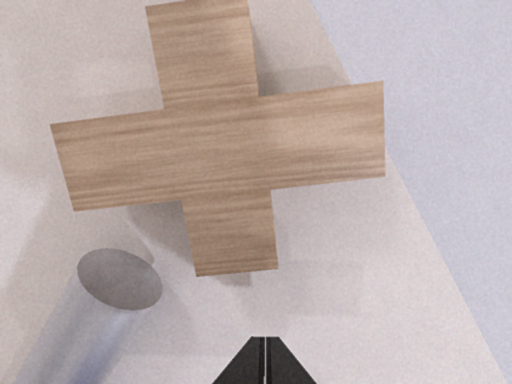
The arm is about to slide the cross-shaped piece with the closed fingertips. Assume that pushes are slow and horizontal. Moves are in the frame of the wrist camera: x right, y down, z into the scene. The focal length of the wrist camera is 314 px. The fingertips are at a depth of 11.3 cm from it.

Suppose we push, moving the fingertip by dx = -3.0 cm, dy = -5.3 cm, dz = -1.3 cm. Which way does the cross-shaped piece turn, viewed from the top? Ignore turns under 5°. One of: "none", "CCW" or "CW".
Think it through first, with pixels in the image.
The push goes from (265, 341) to (172, 194).
In the image, it goes mostly up.
The center of mass is at (224, 145).
The push's line passes left of the center of mass.
Pushing up, left of the center of mass, turns it clockwise.
Answer: CW

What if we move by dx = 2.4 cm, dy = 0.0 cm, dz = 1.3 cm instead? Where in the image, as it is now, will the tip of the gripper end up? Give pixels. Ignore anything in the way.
(325, 325)

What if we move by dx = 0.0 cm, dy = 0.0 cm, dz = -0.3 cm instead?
(265, 346)
